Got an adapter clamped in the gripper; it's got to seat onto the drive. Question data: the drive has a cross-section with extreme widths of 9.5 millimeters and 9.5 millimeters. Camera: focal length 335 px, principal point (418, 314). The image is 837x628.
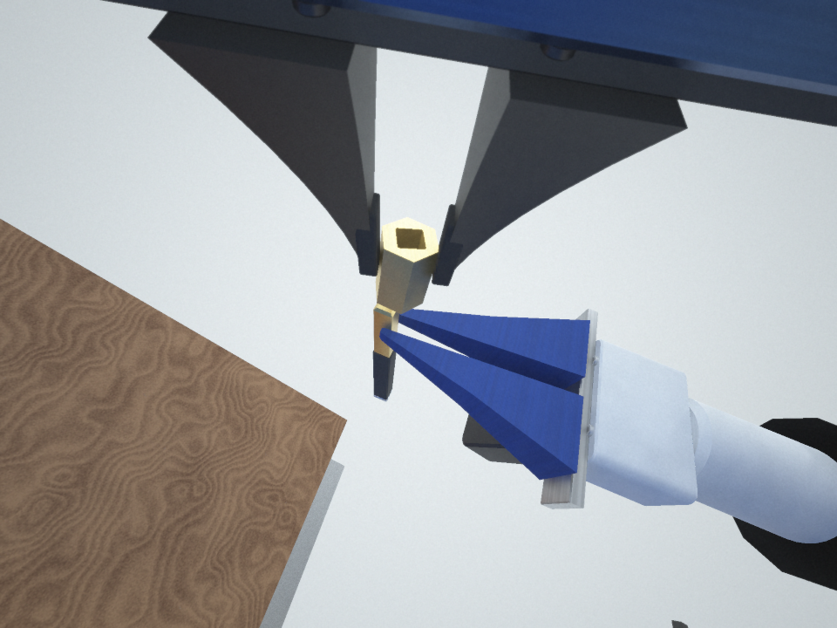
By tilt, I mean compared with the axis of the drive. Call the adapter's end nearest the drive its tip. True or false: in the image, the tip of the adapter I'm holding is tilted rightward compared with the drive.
False
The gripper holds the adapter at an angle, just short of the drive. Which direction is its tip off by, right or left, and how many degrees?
Left, 4.3 degrees
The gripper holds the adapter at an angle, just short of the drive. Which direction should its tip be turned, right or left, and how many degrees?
Right, 4.3 degrees
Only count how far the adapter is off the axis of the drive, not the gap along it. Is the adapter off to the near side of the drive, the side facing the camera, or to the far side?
near
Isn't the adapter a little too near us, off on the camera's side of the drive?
Yes
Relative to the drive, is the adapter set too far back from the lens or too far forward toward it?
Too far forward toward the lens, 2 mm.
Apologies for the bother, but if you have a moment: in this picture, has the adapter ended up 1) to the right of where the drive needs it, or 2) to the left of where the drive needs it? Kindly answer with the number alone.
1
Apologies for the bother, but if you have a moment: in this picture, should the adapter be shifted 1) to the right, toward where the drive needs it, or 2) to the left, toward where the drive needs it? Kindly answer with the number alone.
2
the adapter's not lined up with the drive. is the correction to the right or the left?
to the left
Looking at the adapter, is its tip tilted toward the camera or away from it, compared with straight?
toward
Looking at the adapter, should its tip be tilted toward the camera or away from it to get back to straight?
away
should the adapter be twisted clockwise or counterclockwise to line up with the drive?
clockwise
